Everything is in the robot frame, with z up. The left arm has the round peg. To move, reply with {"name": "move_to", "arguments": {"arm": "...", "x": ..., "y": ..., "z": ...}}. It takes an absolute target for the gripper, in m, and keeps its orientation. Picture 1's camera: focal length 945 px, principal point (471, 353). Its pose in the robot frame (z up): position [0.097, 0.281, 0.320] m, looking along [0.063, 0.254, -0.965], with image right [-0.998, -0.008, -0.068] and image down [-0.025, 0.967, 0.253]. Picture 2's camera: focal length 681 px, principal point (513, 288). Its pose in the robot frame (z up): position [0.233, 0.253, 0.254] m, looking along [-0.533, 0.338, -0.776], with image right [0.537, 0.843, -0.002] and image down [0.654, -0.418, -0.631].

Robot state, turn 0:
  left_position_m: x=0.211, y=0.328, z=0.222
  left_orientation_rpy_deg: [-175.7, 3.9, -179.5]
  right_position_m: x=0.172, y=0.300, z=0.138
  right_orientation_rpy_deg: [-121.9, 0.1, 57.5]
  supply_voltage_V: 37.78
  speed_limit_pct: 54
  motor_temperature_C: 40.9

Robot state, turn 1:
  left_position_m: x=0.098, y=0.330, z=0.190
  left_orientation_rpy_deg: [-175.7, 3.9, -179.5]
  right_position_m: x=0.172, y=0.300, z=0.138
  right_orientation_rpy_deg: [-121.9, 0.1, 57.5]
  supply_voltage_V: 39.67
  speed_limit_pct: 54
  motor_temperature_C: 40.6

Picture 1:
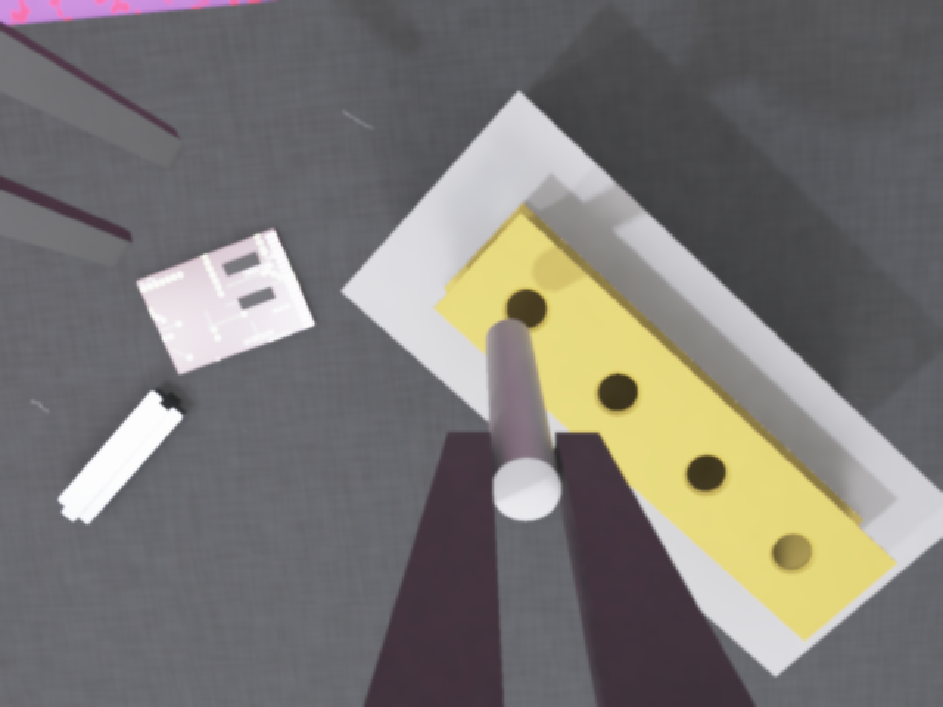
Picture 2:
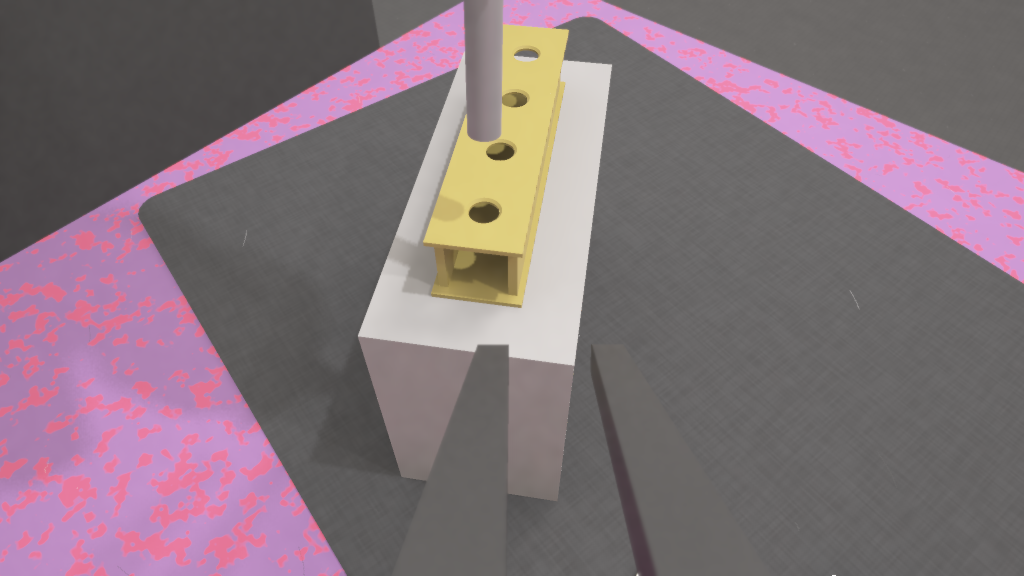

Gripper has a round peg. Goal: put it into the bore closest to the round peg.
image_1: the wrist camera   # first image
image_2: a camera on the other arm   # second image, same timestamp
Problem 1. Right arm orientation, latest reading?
[-121.9, 0.1, 57.5]
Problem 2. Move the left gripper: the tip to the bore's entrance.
{"name": "move_to", "arguments": {"arm": "left", "x": 0.095, "y": 0.330, "z": 0.157}}
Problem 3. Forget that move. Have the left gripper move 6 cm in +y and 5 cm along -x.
{"name": "move_to", "arguments": {"arm": "left", "x": 0.048, "y": 0.390, "z": 0.190}}
